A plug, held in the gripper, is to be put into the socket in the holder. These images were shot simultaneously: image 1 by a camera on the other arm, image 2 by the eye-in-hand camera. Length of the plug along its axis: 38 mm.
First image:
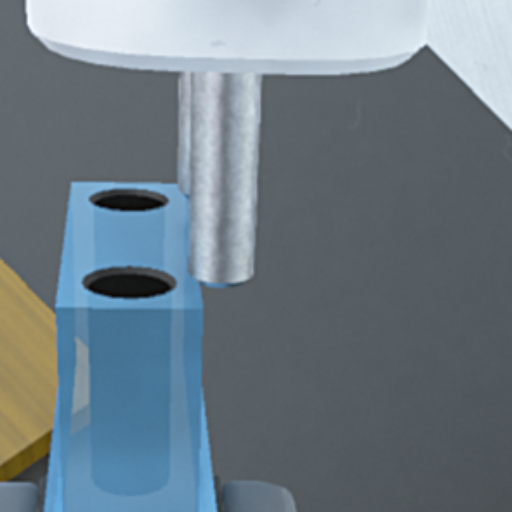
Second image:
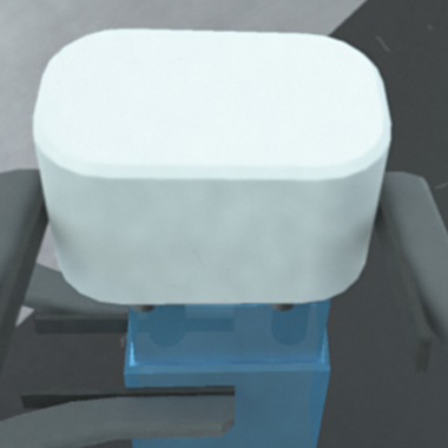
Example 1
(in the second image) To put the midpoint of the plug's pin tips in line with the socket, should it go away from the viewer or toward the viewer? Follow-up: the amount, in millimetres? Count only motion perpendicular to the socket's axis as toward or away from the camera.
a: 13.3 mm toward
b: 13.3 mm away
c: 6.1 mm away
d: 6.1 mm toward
c
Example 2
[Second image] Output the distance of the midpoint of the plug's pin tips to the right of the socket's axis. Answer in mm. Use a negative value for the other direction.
-2.2
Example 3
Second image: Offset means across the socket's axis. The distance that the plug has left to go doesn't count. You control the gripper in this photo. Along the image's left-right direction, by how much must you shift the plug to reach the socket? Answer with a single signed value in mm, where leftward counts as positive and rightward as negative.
-2.2 mm
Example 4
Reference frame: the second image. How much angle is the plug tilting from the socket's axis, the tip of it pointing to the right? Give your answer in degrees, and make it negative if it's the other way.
0
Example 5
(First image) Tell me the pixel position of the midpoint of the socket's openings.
(129, 237)
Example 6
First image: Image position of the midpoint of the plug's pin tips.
(212, 233)
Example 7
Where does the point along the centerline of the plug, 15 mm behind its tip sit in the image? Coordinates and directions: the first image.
(217, 19)
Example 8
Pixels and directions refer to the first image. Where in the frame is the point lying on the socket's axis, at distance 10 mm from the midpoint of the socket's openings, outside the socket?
(128, 101)
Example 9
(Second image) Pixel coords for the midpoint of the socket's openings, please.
(230, 271)
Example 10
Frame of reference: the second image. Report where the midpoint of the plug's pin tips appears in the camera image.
(213, 301)
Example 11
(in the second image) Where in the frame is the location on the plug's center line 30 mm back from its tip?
(215, 147)
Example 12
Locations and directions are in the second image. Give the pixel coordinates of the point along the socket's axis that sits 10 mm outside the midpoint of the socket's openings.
(231, 226)
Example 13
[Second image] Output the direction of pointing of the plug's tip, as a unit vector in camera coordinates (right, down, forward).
[-0.09, 0.71, 0.70]
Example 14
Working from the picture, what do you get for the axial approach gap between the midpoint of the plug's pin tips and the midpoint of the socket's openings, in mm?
1.2 mm
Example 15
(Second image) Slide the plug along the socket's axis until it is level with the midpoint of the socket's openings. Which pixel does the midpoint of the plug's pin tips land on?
(213, 305)
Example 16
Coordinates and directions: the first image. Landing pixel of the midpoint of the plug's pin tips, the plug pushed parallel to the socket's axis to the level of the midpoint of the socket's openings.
(211, 248)
